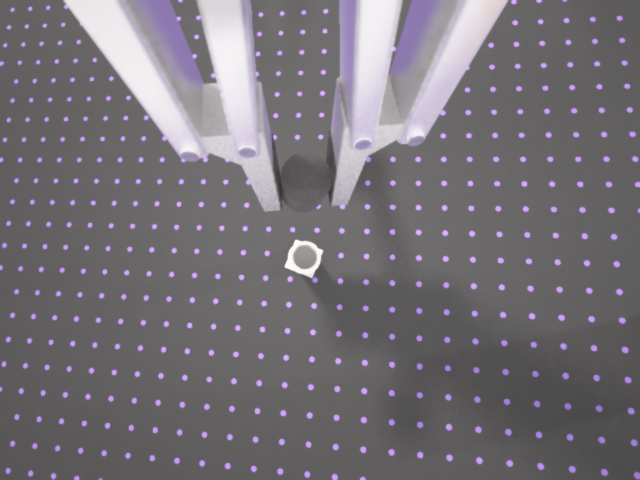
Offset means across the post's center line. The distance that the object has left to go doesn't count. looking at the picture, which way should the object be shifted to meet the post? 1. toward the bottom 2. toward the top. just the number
1

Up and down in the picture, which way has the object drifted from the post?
Up

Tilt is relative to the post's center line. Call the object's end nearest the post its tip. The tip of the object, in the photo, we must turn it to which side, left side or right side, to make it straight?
right

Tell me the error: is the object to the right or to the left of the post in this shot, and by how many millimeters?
To the left, 1.4 millimeters
